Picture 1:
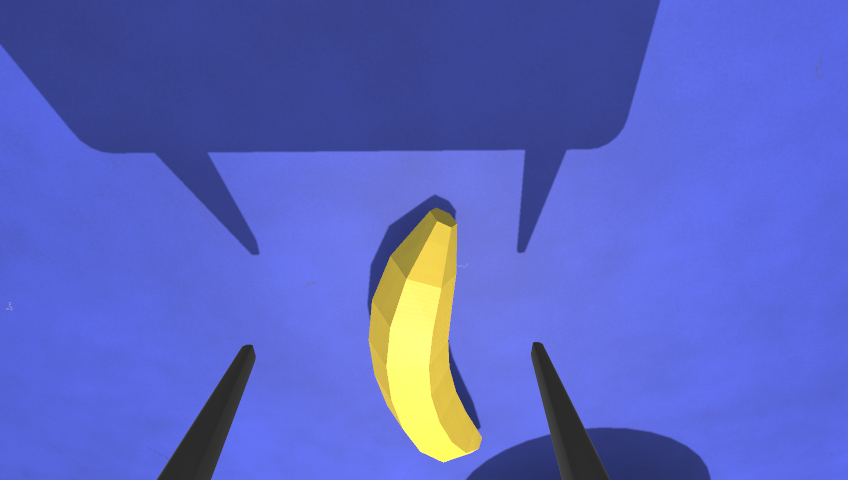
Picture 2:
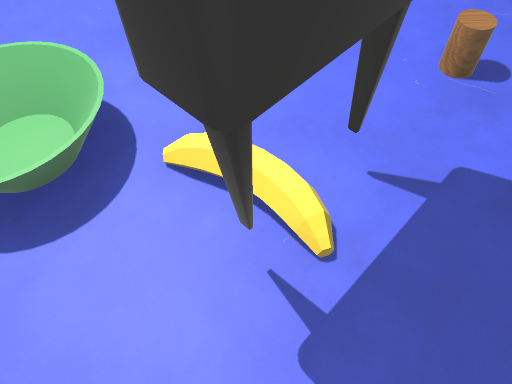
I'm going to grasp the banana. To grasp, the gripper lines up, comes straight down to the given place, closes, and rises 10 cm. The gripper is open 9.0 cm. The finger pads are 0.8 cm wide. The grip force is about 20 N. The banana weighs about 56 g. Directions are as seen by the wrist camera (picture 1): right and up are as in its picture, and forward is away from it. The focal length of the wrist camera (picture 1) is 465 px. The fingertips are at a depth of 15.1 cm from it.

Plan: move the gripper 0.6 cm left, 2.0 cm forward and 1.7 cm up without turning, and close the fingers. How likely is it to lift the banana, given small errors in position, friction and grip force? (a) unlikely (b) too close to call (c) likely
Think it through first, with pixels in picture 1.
Open fingertips: (257, 292) and (501, 290)
Their height above the table: 0.8 cm
Way in: clear.
The fingers overlap it by 1.8 cm from their tips.
Width at the pads: 2.8 cm
Once gripped, the pads press on it about 10° from head-on.
Weight: about 56 g
Center of mass: (423, 367), 3.5 cm horizontally from the middle of where it's gripped
The pads can hold that.
Answer: c

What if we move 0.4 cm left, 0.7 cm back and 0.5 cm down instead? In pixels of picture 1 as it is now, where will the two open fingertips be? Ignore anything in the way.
(233, 373) and (523, 371)

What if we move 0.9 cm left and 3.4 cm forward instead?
(261, 330) and (488, 328)

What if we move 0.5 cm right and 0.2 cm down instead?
(269, 356) and (546, 354)

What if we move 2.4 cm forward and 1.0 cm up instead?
(277, 308) and (517, 306)
